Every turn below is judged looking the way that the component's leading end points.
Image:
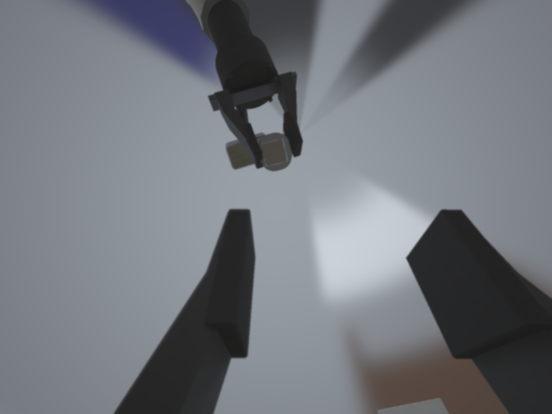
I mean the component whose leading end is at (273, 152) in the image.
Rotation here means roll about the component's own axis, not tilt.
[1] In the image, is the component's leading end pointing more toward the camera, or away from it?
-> toward

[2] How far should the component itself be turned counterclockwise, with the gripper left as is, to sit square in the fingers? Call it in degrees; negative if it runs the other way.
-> -2
